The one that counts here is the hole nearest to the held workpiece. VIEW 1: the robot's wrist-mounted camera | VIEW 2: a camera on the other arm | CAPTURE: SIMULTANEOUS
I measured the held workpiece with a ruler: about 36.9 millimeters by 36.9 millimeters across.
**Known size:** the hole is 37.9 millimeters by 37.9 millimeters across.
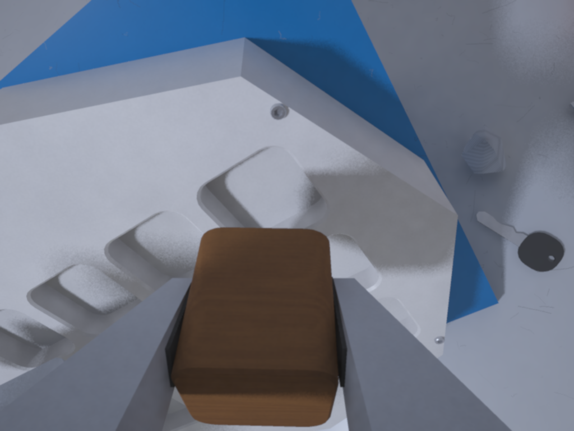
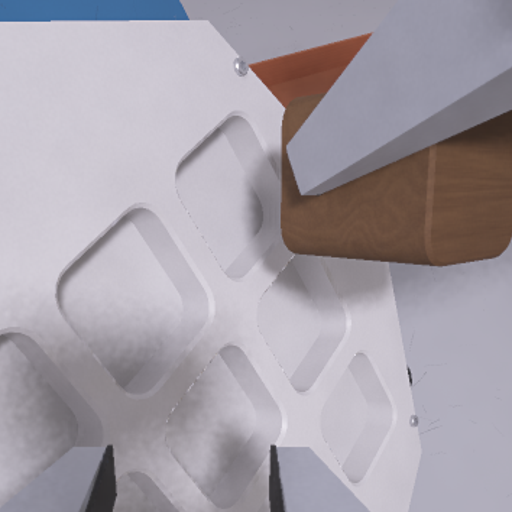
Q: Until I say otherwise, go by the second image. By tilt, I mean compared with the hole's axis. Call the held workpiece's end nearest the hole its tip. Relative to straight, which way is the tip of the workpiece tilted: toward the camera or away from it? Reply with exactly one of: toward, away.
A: away
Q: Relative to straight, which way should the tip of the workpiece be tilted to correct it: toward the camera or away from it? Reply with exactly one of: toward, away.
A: toward
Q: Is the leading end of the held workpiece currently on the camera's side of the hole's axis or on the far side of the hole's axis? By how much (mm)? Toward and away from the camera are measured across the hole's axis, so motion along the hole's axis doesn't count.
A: 0.3 mm to the far side
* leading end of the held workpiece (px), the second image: (329, 178)
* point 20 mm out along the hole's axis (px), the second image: (294, 185)
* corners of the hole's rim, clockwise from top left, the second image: (169, 175), (244, 104), (298, 214), (237, 288)
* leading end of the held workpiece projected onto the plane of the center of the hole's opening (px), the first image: (265, 205)
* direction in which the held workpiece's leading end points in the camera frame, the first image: [0.02, -0.73, 0.68]
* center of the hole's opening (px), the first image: (264, 205)
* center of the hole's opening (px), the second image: (240, 196)
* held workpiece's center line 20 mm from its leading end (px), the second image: (396, 176)
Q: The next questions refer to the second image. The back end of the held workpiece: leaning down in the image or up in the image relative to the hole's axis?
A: down
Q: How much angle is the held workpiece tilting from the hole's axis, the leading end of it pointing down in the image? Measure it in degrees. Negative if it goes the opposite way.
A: -8
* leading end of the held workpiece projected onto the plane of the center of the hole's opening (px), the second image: (241, 196)
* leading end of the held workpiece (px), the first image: (266, 265)
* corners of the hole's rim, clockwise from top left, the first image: (191, 194), (279, 140), (334, 214), (253, 256)
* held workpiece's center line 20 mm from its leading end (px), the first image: (262, 324)
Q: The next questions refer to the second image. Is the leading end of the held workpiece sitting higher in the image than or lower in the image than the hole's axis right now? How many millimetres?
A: 0.1 mm lower
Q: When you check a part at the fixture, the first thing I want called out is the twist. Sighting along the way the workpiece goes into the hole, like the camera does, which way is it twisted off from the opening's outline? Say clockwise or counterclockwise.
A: clockwise
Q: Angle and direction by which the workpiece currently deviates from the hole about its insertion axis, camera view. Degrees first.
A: 33° clockwise
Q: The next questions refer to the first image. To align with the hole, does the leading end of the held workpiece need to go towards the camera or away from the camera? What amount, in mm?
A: 0.0 mm
